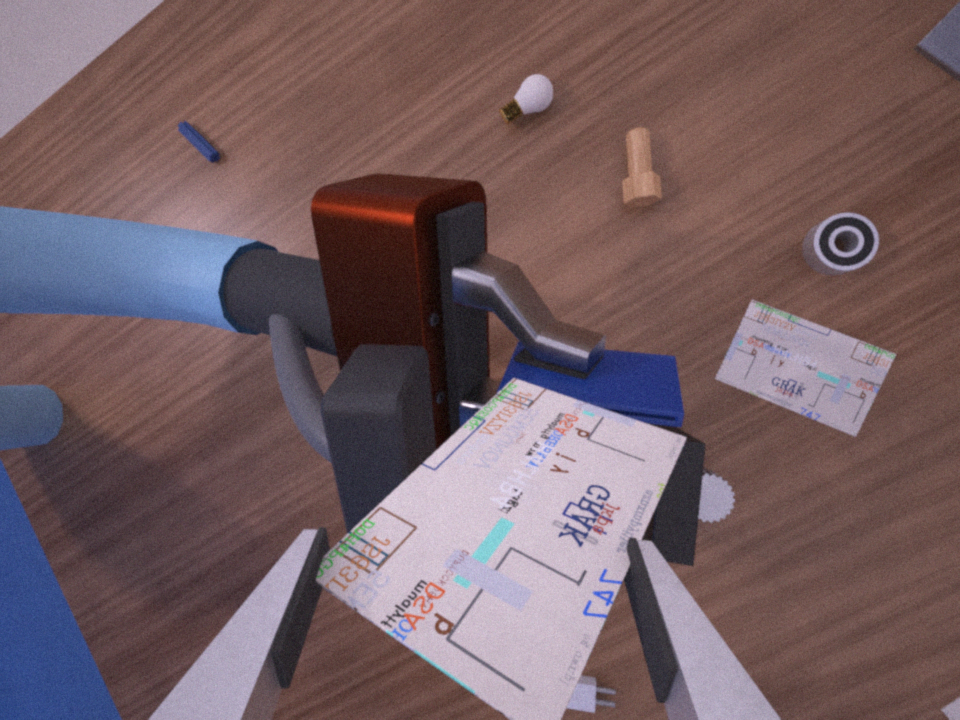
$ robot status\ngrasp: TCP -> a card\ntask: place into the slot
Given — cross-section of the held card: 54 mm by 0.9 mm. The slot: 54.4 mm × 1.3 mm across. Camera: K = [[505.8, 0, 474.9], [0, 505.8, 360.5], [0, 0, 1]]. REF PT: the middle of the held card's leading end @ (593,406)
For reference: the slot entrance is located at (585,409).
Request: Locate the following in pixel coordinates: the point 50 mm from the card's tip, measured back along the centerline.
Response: (510,515)
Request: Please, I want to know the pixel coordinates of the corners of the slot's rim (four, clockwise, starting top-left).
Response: (505,397), (672,417), (671,421), (505,401)
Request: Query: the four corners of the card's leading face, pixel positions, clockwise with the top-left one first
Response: (517,378), (681,435), (680,437), (517,381)
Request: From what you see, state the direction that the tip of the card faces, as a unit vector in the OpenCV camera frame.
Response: [0.54, -0.43, 0.72]
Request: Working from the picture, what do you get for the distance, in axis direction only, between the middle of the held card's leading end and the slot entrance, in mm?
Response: 8.4 mm
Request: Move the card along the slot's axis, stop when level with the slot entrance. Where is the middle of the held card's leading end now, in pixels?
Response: (594,391)
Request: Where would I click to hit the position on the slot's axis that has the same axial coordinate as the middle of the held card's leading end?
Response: (583,424)
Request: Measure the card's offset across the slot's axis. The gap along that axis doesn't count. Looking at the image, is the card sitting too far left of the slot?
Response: No
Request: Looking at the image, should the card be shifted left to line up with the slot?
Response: Yes
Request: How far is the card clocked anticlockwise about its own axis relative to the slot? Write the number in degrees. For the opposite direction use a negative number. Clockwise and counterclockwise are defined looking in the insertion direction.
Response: -2.7
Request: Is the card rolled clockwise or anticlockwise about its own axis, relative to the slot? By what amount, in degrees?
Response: Clockwise, 2.7°
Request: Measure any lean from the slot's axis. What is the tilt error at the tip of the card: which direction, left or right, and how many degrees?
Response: Right, 17.9°
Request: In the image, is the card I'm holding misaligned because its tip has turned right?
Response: Yes
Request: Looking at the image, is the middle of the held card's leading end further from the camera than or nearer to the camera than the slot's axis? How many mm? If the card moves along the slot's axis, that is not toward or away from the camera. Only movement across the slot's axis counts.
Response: Nearer, 7.1 mm
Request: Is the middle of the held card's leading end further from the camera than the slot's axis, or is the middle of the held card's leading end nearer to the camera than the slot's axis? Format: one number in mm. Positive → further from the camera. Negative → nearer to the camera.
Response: -7.1
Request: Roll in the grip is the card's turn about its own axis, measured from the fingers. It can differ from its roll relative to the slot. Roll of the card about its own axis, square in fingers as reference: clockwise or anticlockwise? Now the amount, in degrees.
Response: Anticlockwise, 0.9°
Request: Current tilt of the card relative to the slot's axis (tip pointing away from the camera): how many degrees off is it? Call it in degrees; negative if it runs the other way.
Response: -1.2
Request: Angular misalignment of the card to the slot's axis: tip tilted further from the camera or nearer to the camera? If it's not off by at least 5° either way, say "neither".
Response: neither
